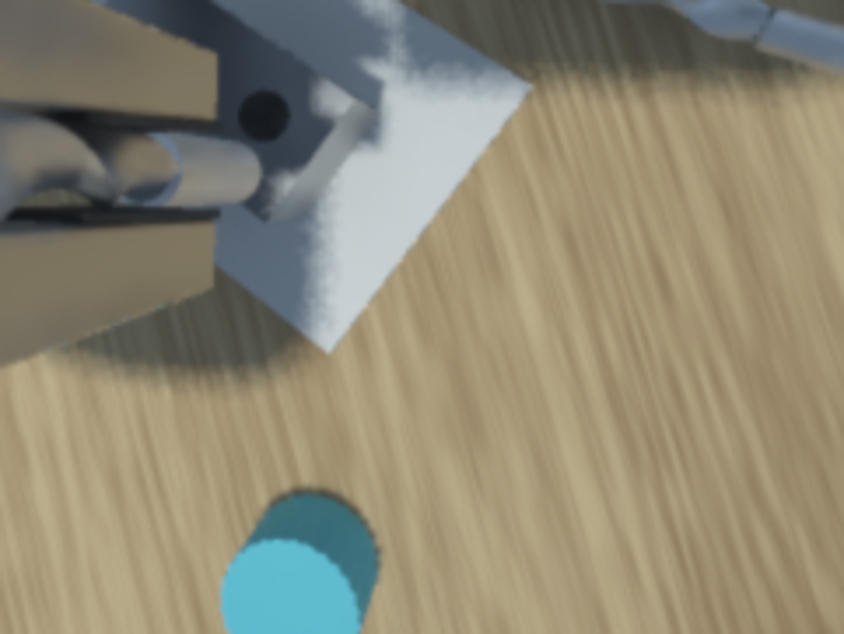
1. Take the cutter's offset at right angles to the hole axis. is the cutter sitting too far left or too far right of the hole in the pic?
too far right
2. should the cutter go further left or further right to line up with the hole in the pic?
further left
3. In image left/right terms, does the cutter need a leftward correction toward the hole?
Yes
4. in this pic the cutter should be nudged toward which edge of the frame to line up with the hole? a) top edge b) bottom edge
a
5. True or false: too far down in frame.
True
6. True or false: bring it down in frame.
False
